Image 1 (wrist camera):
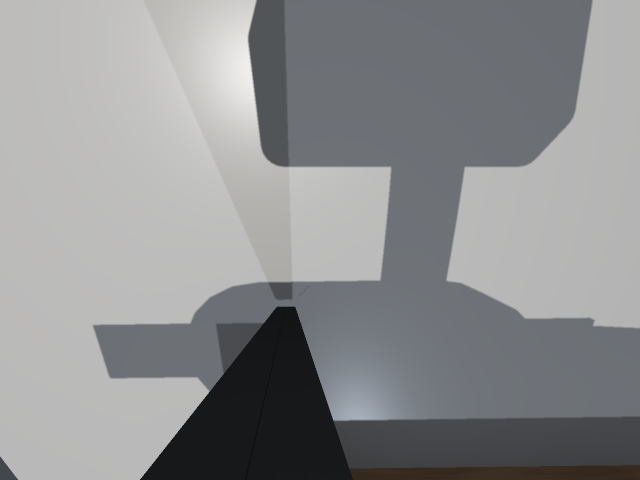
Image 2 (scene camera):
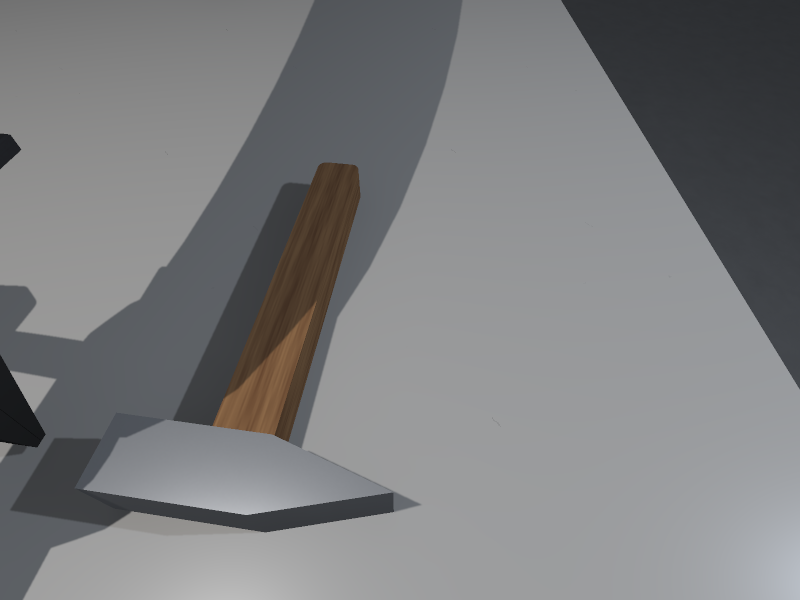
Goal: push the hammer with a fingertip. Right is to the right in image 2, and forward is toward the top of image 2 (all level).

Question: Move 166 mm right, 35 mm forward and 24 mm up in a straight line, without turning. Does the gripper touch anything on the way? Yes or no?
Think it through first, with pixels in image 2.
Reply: Path of the gripper's tip: (28, 439) to (484, 324)
Height above the table: 6 mm to 29 mm
After 34 mm, a finger hits the hammer at (117, 412).
Answer: Yes
